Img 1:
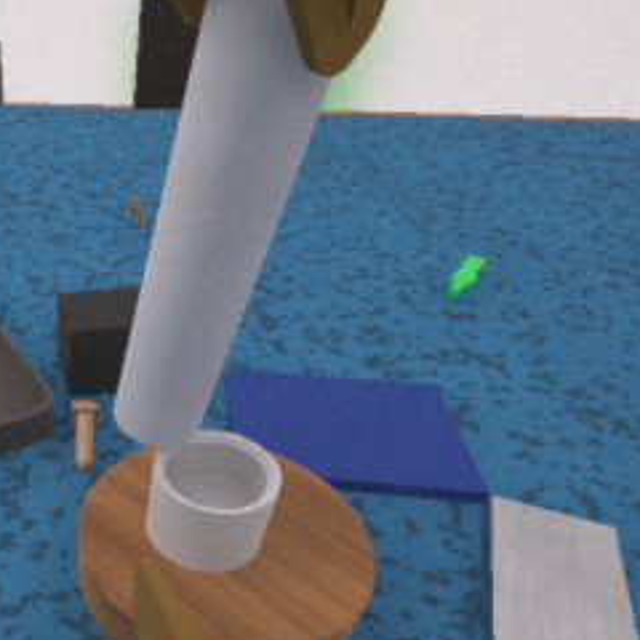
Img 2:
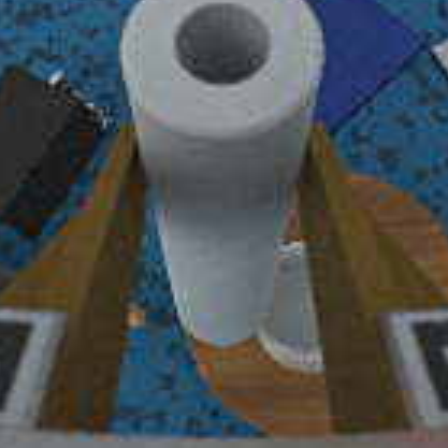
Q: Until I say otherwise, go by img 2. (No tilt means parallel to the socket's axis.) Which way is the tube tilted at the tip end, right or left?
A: Left

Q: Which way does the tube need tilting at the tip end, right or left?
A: Right

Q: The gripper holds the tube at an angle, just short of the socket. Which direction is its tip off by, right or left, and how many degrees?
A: Left, 8.1 degrees

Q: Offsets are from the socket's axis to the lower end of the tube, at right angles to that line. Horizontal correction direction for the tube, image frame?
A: right

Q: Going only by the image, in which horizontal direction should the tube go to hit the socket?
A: Rightward

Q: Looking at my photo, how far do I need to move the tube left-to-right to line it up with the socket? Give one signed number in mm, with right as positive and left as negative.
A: +24.0 mm
